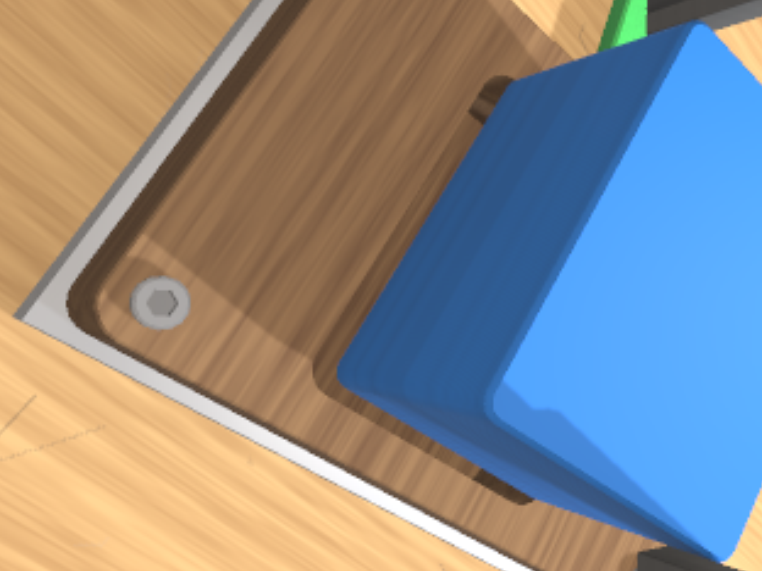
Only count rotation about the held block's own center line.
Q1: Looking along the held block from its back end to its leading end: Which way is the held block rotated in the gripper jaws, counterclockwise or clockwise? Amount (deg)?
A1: Clockwise, 32°

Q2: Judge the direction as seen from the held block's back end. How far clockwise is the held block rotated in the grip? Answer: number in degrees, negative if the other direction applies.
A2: +32
